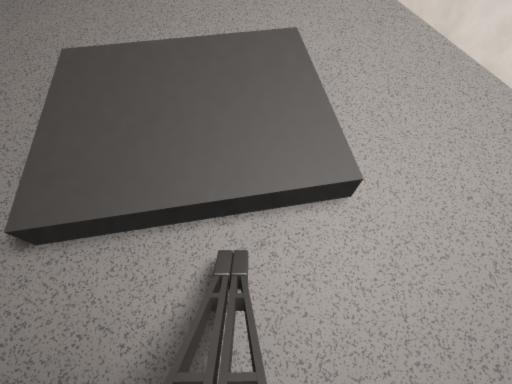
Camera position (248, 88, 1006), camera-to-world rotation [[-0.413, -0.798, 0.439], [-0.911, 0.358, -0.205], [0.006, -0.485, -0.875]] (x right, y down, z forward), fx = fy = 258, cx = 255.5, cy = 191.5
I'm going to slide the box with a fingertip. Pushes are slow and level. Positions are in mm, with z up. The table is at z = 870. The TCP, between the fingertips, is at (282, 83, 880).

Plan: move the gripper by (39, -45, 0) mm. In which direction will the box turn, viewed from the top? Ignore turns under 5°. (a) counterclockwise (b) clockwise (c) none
a
